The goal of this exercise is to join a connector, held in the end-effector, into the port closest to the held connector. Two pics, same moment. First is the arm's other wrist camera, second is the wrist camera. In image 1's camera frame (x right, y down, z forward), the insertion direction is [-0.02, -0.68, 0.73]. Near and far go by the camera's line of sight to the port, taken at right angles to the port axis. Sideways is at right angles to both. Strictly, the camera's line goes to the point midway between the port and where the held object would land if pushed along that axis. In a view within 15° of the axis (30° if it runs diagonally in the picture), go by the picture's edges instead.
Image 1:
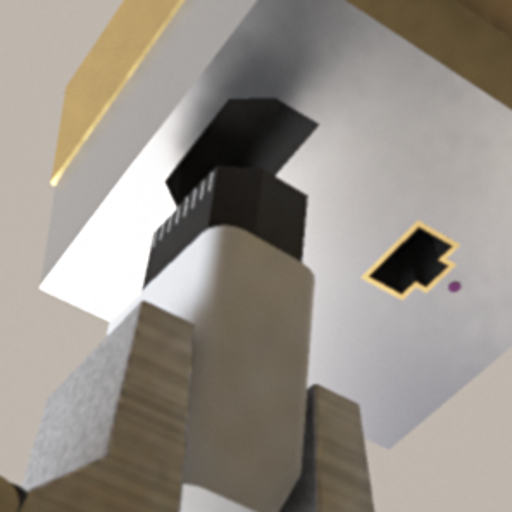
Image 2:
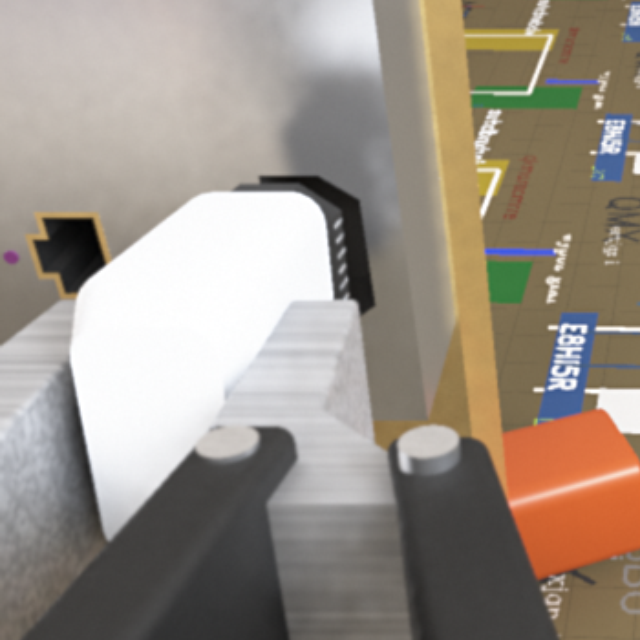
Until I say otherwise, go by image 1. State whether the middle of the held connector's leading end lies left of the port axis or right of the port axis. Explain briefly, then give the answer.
Tip at (221, 219), port at (232, 162)
Gap along the axis ≈ 10.0 mm
Pushed straight in, it lands at (219, 176)
Its miss has a component of 13.5 px left
Scale that way ≈ 6.94 px/mm
Offset = 13.5 / 6.94 = 1.9 mm
Answer: Left

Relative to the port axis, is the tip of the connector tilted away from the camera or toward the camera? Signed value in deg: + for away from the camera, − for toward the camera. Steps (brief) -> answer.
Tip at (221, 219)
30 mm back along its center line: (193, 397)
If it were straight, that would be at (226, 377)
The difference has a component of 22.5 px away from the camera
At about 5.77 px/mm, that's 22.5 / 5.77 = 3.9 mm
Its tail end leans asin(3.9 / 30) = 7° that way, so its tip points toward the camera
Answer: -7

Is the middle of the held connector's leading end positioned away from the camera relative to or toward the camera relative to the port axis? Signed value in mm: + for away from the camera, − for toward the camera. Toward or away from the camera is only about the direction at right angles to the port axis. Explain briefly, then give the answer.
Image 1: tip at (221, 219), port at (232, 162)
Image 2: tip at (299, 270), port at (320, 254)
Let g be the gap along the axis, d the offset away from image 1's camera, and s the offset to the right in image 1
s ≈ -1.9 mm
In image 1 it looks 7.7 mm out along the axis: 0.58 g + 0.82 d + 0.01 s = 7.7
In image 2 it looks 3.1 mm out along the axis: 0.54 g - 0.32 d + 0.78 s = 3.1
Solving: g = 9.9 mm, d = 2.4 mm
Answer: 2.4

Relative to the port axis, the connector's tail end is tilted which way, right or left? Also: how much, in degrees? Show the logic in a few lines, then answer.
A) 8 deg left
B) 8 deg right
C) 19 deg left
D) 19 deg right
Tip at (221, 219)
30 mm back along its center line: (193, 397)
If it were straight, that would be at (226, 377)
The difference has a component of 33.9 px left
At about 8.36 px/mm, that's 33.9 / 8.36 = 4.1 mm
Its tail end leans asin(4.1 / 30) = 8° that way, so its tip points right
Answer: A

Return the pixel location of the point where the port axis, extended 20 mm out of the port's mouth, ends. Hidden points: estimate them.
(237, 252)

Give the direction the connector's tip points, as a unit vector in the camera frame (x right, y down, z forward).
[0.11, -0.77, 0.63]

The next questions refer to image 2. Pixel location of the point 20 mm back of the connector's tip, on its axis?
(253, 327)

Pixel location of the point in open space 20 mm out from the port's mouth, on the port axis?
(280, 332)

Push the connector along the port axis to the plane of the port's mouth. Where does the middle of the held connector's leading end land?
(318, 234)
